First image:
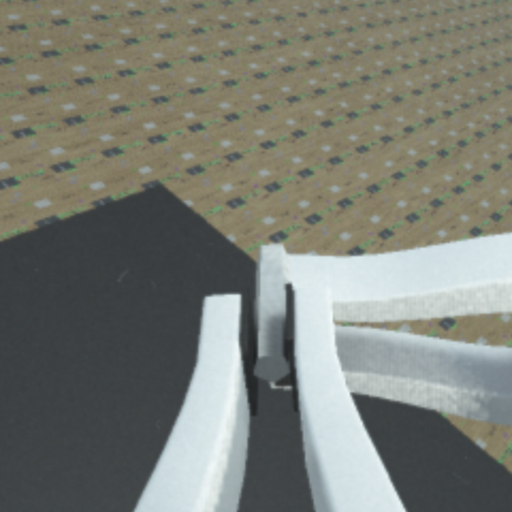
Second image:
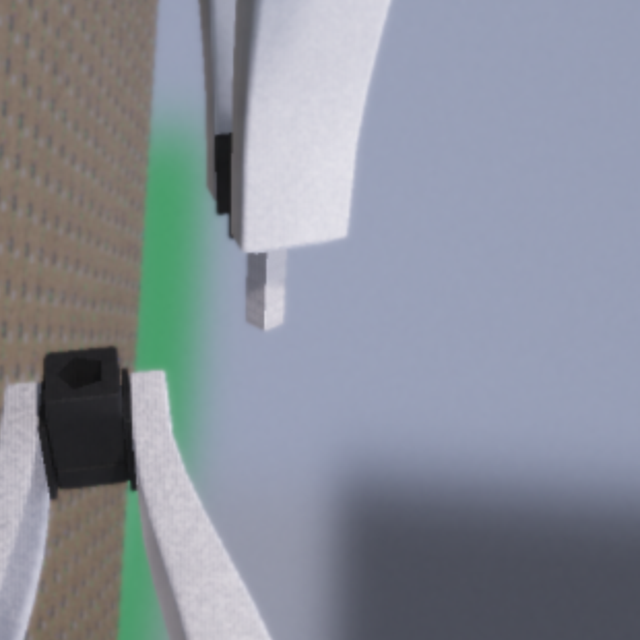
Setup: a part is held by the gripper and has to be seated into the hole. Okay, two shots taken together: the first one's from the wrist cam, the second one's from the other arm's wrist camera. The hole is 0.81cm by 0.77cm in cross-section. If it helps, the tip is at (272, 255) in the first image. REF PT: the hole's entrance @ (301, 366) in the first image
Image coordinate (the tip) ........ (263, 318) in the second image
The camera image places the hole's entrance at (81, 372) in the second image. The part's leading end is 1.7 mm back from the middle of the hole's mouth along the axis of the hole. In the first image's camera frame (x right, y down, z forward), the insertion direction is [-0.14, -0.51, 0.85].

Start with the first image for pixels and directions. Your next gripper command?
Twist the part 6.2° clockwise, as seen from its rear end. Move the part 5 mm to the right and 34 mm further from the camera. Then slide it straight in.
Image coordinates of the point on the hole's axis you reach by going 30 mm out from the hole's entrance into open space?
(309, 473)
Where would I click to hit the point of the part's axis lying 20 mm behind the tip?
(272, 319)
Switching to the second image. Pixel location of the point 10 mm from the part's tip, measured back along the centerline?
(265, 274)
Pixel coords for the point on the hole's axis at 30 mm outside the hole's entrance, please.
(61, 227)
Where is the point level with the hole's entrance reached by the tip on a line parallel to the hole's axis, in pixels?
(263, 325)
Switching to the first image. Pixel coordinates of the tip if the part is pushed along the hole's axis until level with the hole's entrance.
(272, 250)
